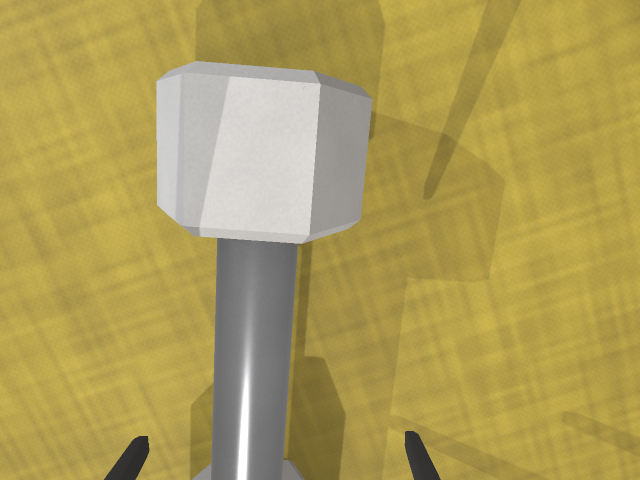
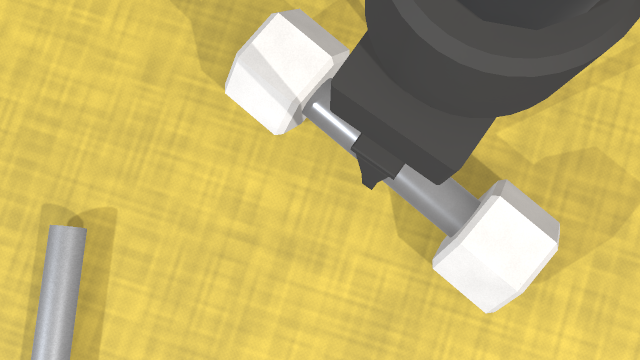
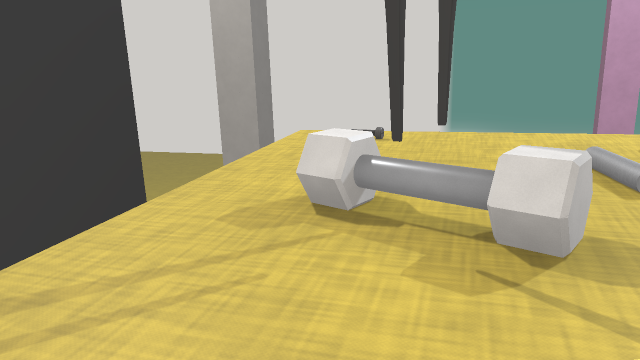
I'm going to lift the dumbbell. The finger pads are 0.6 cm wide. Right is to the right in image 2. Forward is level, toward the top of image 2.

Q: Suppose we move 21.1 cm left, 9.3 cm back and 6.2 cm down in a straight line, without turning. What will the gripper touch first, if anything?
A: The steel rod
